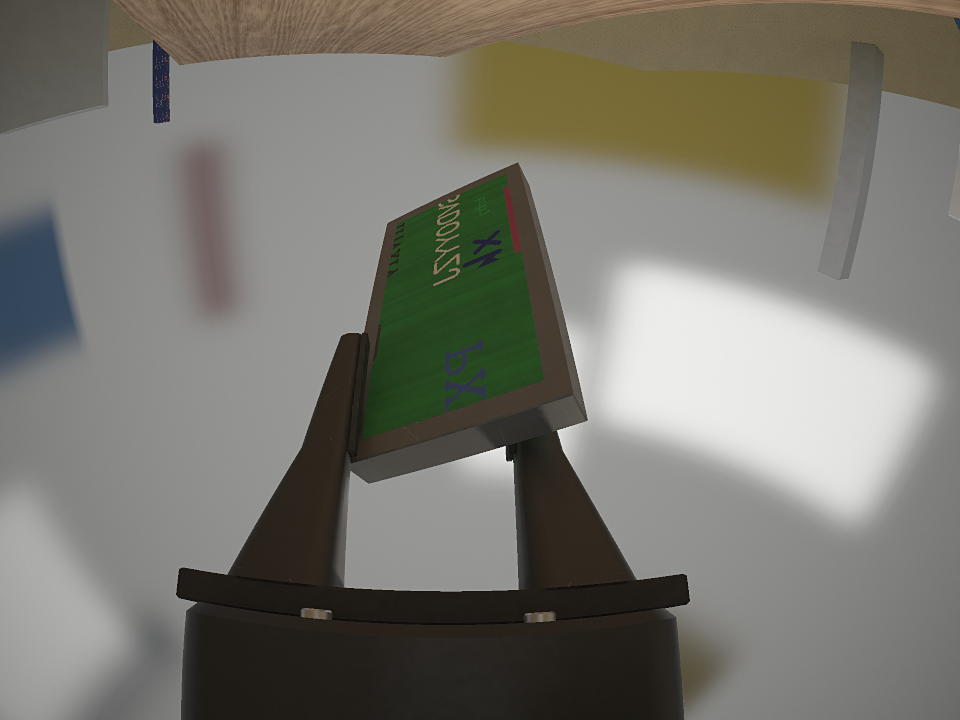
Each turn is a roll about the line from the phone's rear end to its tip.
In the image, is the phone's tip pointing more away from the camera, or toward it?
away
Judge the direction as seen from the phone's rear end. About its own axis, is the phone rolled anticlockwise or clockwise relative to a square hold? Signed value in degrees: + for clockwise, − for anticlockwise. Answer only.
-30
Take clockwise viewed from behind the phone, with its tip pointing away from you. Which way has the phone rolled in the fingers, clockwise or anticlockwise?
anticlockwise
